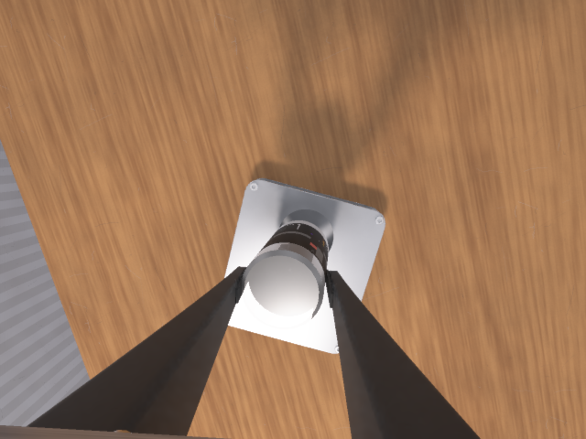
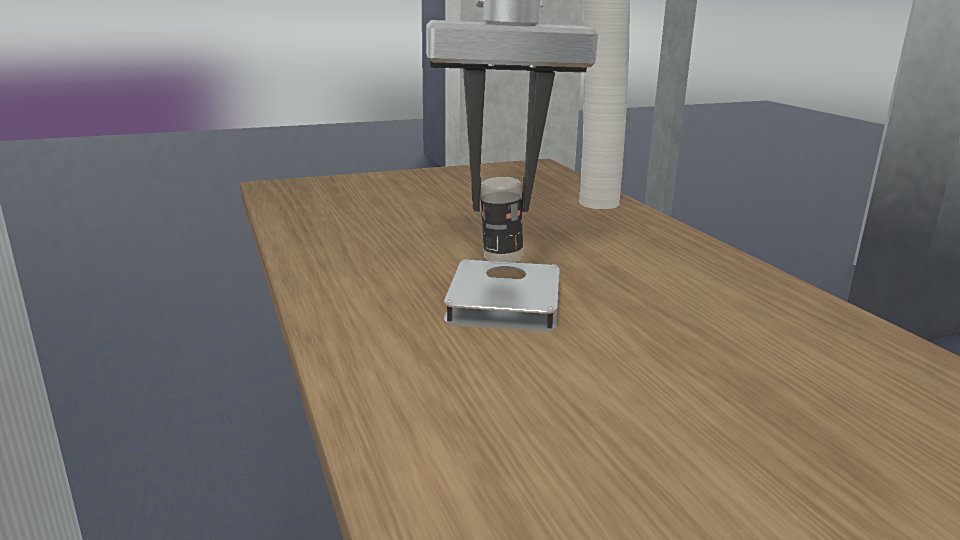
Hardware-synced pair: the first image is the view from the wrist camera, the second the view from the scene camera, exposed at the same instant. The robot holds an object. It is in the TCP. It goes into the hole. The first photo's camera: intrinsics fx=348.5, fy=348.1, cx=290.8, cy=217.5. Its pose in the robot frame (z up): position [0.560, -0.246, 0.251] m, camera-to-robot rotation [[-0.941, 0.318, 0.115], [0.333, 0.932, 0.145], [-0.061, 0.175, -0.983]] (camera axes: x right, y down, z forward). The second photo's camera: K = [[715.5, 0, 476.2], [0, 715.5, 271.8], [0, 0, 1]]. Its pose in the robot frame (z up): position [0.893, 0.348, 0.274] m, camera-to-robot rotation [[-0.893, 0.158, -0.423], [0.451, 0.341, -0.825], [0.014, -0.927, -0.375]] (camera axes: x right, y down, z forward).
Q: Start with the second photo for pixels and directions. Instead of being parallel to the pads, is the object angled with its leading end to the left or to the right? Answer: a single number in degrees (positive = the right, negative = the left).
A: 6

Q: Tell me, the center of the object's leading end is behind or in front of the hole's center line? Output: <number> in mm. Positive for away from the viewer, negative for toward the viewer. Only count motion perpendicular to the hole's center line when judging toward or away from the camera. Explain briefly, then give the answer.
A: The second photo: leading end at x=503, y=257, hole at x=506, y=273
The first photo: leading end at x=299, y=248, hole at x=305, y=236
Let g be the gap along the axis, d the offset away from the second photo's camera, and s the offset to the right in the second photo
s ≈ -2.7 mm
In the second photo it looks 14.5 mm out along the axis: 0.93 g + 0.38 d = 14.5
In the first photo it looks 7.4 mm out along the axis: 0.23 g - 0.97 d + 0.09 s = 7.4
Solving: g = 17.1 mm, d = -3.8 mm
Answer: -3.8

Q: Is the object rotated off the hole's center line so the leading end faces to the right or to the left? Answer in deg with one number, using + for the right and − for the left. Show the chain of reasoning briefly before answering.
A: Leading end at x=503, y=257
50 mm back along its center line: x=501, y=206
If it were straight, that would be at x=505, y=206
The difference has a component of 4.0 px to the left
At about 1.11 px/mm, that's 4.0 / 1.11 = 3.6 mm
Its rear end leans asin(3.6 / 50) = 4° that way, so its leading end points to the right
Answer: 4
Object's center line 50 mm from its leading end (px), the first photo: x=288, y=274
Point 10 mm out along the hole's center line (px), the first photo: x=305, y=240
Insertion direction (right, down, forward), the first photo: [0.06, -0.17, 0.98]
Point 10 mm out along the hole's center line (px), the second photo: x=506, y=263
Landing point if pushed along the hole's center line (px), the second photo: x=503, y=274
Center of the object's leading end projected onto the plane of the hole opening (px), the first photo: x=300, y=241
